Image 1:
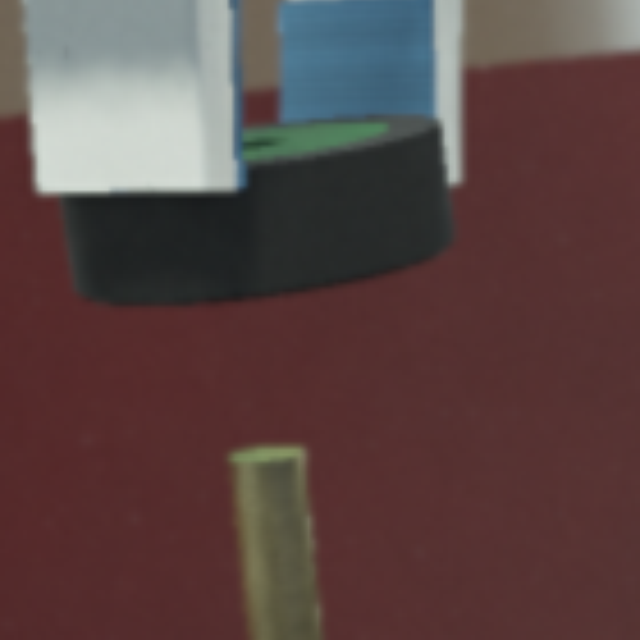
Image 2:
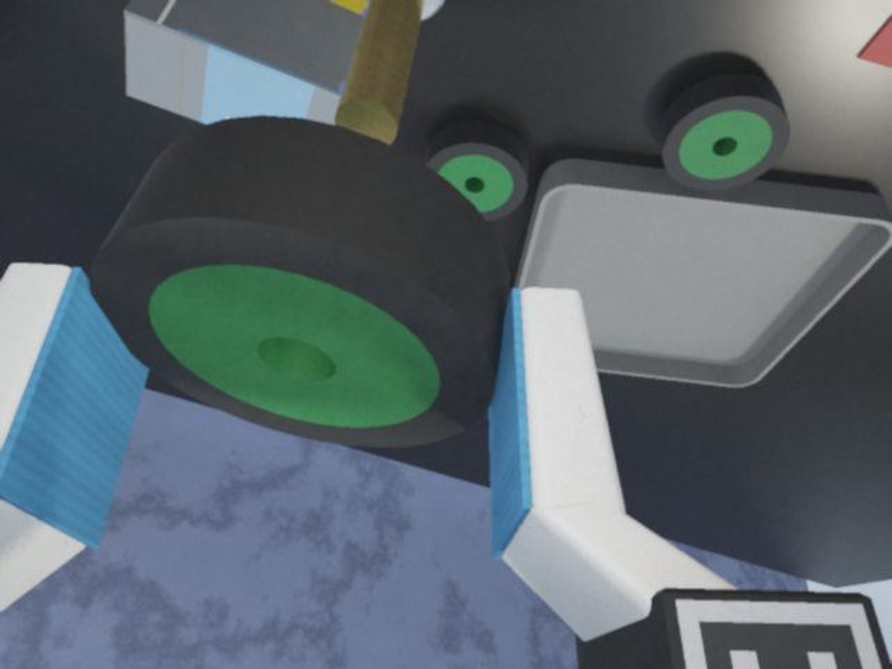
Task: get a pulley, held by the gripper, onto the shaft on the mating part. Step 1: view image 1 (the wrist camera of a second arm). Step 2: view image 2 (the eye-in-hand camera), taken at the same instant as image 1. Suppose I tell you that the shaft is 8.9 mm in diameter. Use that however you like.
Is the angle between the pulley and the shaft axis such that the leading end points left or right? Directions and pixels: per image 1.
Right
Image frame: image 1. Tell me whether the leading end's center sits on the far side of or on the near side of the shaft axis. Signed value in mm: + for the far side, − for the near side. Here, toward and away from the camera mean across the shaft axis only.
-2.2
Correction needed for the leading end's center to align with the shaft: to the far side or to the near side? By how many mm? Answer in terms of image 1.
2.2 mm to the far side
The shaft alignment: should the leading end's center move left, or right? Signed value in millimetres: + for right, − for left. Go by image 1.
-2.3
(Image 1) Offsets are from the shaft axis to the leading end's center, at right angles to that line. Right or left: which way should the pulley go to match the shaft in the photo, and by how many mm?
Left, 2.3 mm
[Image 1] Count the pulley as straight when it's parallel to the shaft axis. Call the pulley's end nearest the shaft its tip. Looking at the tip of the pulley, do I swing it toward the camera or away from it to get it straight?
Toward
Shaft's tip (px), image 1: [266, 454]
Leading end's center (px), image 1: [266, 266]
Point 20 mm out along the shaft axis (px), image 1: [249, 290]
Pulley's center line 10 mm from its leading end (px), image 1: [254, 183]
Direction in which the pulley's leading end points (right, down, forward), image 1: [0.12, 0.97, 0.21]
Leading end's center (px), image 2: [331, 263]
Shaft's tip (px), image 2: [365, 125]
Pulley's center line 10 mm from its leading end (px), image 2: [308, 328]
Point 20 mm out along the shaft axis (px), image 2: [338, 230]
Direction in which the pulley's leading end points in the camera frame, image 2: [0.17, -0.82, 0.55]
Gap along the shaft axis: 22.9 mm
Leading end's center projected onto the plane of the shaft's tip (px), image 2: [362, 142]
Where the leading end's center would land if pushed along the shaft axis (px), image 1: [285, 455]
